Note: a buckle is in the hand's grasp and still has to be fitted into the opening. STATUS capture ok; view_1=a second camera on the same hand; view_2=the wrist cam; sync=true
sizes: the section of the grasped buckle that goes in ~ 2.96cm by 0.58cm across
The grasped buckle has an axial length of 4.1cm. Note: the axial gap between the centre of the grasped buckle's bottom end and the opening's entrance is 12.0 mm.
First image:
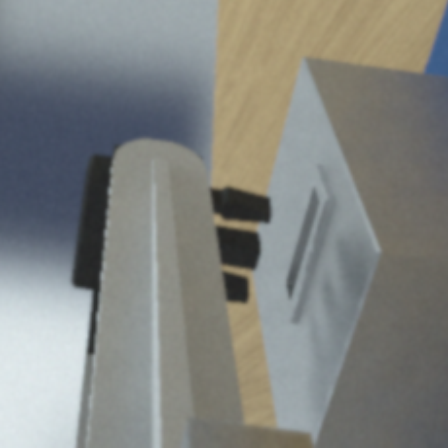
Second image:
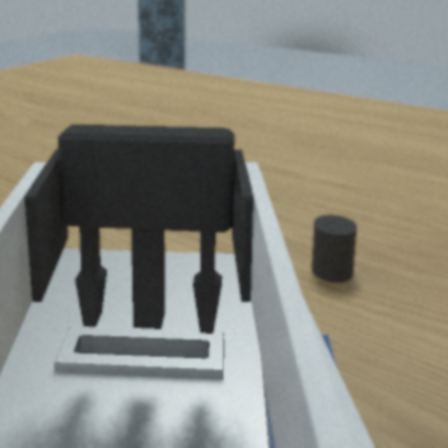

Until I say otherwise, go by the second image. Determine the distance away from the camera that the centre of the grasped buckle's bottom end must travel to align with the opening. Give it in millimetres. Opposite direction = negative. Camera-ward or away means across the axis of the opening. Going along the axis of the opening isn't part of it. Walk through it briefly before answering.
The second image: leading end at (149,322), opening at (142,346)
The first image: leading end at (258,251), opening at (301,244)
Let g be the gap along the axis, d the offset away from the second image's camera, and s the offset to the right in the second image
s ≈ 1.7 mm
In the second image it looks 4.5 mm out along the axis: 0.78 g + 0.62 d = 4.5
In the first image it looks 2.7 mm across the axis (down is positive): -0.52 d - 0.85 s = 2.7
Solving: g = 12.1 mm, d = -8.0 mm
=> +8.0
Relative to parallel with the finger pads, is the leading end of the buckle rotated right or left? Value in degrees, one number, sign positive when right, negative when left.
0
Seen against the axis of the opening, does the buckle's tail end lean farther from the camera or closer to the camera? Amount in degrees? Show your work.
If it were straight, the buckle would be seen about 54° from end-on
It's seen about 57° from end-on
Its tail end leans 57 - 54 = 3° farther from the camera, so its leading end points closer to the camera
=> Farther, 3°
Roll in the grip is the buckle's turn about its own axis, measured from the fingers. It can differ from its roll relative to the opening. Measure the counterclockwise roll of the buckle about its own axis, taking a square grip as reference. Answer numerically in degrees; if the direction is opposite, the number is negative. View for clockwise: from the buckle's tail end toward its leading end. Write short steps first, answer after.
Across its leading end, its midline runs from (85,318) to (214,325)
Square in the fingers, that would run from (84,321) to (214,322)
So it's rolled about 5° clockwise
=> -5
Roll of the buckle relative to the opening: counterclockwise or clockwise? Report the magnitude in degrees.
Clockwise, 2°
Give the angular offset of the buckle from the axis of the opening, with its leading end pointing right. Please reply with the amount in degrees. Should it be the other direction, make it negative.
0
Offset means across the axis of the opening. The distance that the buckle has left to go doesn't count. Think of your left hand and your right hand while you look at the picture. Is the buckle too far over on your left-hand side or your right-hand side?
It's too far over on the right-hand side.
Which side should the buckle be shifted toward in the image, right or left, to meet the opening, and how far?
Left, 1.7 mm
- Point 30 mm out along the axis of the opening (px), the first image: (175,227)
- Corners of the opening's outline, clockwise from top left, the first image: (314,183), (319,201), (290,302), (285,282)
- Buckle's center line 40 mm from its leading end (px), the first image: (82,221)
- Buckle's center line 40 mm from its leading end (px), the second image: (146,132)
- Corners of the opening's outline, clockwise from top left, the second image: (79,334), (210,339), (209,359), (72,353)
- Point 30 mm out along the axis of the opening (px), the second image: (139,223)
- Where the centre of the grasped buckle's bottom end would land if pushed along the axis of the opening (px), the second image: (150,371)
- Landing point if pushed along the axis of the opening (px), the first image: (311,258)
